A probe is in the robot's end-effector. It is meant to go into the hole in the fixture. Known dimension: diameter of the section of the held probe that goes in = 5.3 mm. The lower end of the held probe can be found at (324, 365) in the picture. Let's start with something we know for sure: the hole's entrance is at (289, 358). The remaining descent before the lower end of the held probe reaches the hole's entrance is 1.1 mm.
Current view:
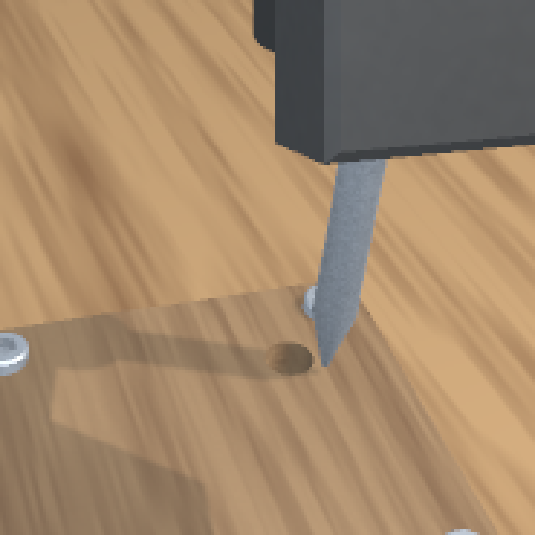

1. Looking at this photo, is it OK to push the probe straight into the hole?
Not yet. Move the probe 4.3 mm left and 1.8 mm away from the camera. Then slide it straight in.
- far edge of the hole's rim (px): (291, 342)
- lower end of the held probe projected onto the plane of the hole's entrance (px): (323, 372)
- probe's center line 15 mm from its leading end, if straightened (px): (340, 261)
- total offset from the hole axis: 4.7 mm
